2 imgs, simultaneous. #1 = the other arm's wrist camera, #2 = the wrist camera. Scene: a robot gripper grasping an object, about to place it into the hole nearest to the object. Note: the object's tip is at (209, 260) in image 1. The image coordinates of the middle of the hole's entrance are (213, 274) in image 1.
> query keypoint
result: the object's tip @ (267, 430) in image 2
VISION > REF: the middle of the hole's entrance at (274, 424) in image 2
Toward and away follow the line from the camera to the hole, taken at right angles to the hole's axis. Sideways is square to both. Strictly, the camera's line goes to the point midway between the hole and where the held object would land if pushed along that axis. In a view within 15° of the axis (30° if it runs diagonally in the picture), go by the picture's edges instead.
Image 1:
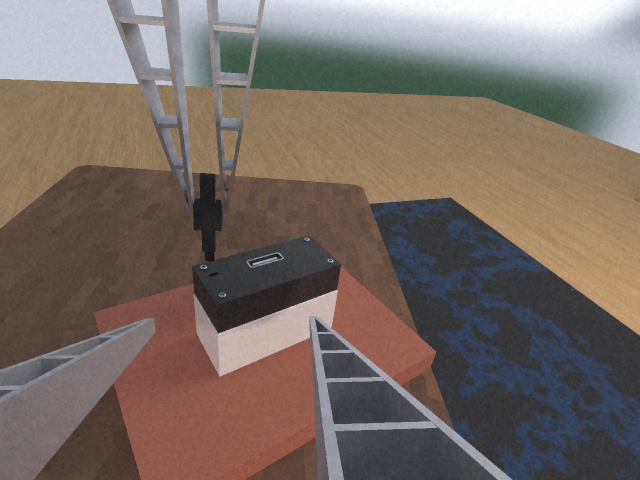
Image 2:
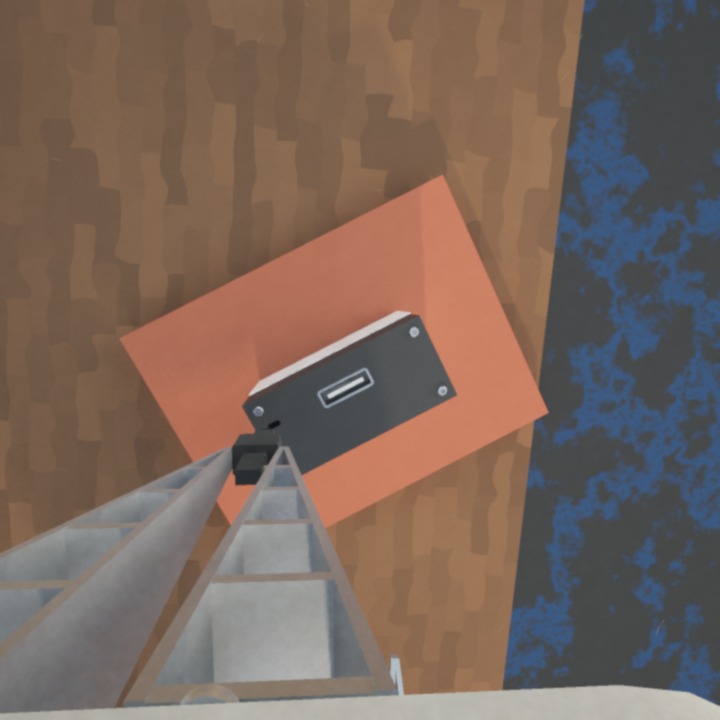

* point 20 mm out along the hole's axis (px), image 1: (211, 247)
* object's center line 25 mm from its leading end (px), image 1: (208, 224)
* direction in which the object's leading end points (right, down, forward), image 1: [-0.12, 0.85, 0.50]
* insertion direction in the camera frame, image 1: [-0.11, 0.84, 0.53]
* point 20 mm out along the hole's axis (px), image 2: (268, 438)
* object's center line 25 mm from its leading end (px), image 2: (259, 448)
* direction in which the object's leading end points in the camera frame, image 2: [-0.10, -0.10, 0.99]
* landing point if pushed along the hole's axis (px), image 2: (270, 424)
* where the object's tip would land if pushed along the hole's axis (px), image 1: (210, 274)
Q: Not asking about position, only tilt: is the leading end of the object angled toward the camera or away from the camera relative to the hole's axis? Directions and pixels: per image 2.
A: away
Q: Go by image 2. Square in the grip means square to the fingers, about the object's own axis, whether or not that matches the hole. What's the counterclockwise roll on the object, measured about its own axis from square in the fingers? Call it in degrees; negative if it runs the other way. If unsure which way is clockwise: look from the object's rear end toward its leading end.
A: 0
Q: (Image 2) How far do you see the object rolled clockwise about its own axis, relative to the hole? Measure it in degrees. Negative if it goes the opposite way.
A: 27
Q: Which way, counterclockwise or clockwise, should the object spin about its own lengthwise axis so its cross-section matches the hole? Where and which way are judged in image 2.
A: counterclockwise
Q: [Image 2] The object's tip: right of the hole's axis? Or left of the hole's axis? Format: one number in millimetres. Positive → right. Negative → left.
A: -1.8
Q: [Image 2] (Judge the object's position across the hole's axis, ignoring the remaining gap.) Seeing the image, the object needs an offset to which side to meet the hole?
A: The right
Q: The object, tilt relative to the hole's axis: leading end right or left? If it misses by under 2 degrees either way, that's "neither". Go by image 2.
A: neither
